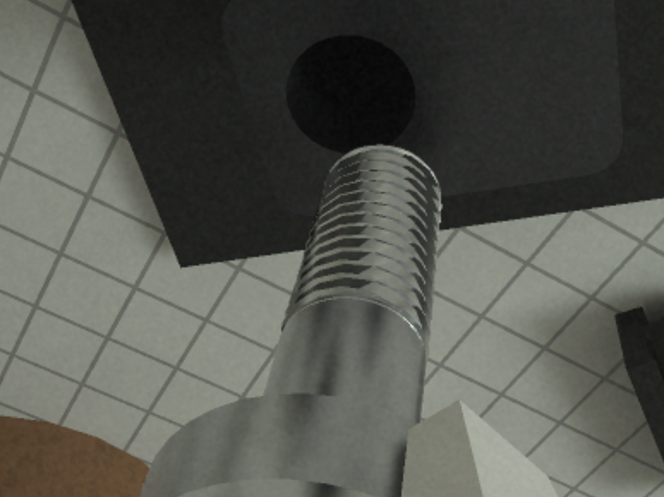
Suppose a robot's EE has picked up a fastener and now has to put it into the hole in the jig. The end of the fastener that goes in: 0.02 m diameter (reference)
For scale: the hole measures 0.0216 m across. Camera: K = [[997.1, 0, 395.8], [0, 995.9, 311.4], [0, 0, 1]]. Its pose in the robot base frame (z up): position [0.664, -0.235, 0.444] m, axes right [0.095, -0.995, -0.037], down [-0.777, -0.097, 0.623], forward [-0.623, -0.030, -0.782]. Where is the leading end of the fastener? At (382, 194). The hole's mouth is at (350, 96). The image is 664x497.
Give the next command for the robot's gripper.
Tilt the fastener's rear end 2.9° right, pivoting on its tip. Move the fastener 0.0072 m left and 0.0109 m to the near side. Then guide it straight in.

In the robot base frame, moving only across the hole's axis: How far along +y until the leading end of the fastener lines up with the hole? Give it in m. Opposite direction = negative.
+0.0069

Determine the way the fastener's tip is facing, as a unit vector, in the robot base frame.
[-0.03, -0.05, -1.00]

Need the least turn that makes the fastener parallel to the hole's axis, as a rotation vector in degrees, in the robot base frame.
[3, -2, 0]

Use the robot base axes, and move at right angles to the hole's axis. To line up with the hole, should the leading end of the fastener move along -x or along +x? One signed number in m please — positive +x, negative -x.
+0.0111

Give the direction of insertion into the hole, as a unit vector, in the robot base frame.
[0.00, 0.00, -1.00]

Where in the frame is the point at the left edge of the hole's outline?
(286, 88)

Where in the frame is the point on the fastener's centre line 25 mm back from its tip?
(366, 281)

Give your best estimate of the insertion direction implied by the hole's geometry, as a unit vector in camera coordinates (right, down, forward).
[0.04, -0.62, 0.78]

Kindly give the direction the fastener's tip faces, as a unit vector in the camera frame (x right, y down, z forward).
[0.08, -0.60, 0.80]

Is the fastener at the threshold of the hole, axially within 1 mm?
No

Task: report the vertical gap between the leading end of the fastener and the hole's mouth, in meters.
0.0116

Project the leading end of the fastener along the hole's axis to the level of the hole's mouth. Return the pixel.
(386, 159)

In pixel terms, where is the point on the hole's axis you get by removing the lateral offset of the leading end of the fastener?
(345, 130)

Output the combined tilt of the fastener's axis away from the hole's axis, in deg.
3.3
